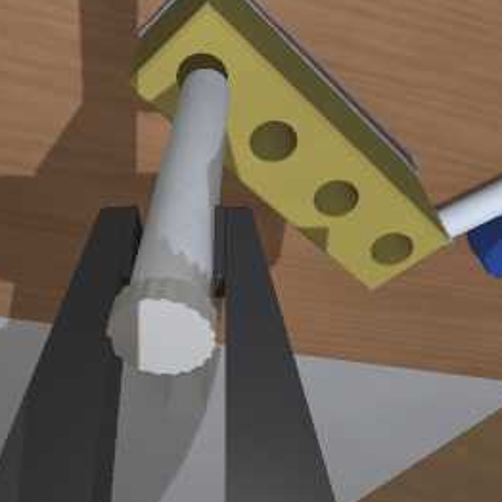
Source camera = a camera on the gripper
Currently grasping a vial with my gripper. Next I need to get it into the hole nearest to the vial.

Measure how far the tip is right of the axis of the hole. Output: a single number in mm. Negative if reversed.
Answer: 2
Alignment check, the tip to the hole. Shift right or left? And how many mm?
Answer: Left, 2 mm
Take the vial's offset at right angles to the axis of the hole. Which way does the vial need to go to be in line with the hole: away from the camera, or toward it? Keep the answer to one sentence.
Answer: It needs to go toward the camera.
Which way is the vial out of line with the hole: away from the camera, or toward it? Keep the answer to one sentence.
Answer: It is out of line away from the camera.
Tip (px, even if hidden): (206, 89)
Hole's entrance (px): (202, 77)
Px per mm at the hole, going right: 3.3
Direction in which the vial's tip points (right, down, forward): [0.05, -0.52, 0.85]
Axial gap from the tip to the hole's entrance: 3 mm
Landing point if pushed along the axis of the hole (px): (206, 85)
